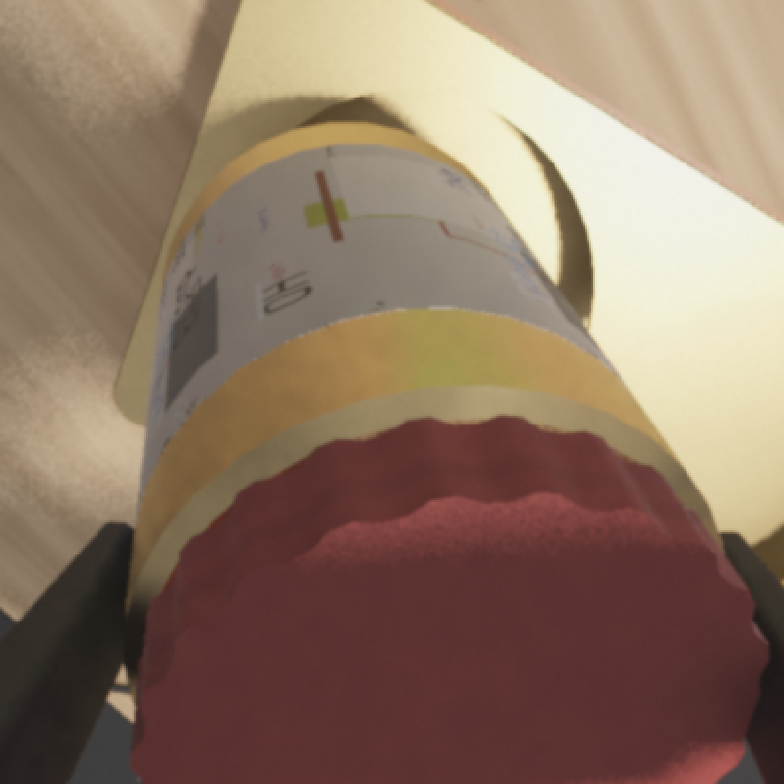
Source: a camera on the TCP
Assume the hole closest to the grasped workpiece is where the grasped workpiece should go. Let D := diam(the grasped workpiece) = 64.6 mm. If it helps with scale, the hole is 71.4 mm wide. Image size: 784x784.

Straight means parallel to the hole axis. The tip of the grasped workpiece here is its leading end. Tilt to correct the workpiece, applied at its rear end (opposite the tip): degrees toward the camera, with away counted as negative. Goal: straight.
6°
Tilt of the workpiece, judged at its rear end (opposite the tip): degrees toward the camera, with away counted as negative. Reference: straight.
-6°
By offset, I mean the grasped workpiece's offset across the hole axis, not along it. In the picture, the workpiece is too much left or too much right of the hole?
Too much left
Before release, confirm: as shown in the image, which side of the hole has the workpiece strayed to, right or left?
Left
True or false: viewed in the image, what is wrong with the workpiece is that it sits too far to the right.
False
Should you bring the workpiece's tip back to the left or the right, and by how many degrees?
The right, 11°
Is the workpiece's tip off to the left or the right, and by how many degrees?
The left, 11°
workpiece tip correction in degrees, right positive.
11
